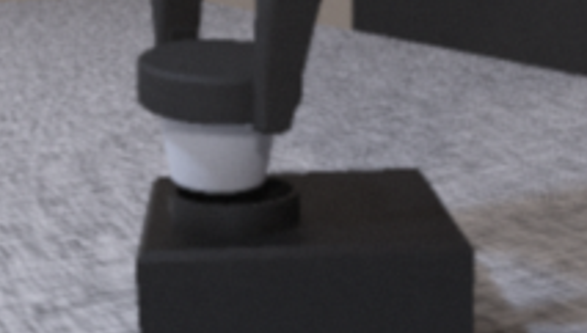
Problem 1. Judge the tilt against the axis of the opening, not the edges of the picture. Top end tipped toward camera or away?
toward
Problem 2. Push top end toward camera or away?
away
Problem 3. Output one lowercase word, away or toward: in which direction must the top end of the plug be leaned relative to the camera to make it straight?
away
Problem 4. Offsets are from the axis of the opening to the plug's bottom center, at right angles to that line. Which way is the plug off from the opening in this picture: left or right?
left
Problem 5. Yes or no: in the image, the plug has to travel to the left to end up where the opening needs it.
No
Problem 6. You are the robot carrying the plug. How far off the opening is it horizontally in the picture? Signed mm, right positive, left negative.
-3 mm
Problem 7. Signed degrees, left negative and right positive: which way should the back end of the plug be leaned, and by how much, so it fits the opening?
-2.8°
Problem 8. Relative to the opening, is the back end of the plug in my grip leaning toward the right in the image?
Yes
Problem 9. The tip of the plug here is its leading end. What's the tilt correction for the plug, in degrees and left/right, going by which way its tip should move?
2.8° right
